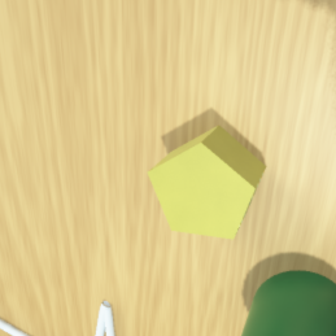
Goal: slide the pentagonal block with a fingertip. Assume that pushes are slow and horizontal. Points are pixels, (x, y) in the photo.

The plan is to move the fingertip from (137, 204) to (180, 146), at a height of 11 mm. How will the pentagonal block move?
It slides, and turns clockwise by about 35° (seen from above).

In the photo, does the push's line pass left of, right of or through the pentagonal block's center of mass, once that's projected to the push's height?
Left of it

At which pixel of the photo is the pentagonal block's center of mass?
(210, 184)

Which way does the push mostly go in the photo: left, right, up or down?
up
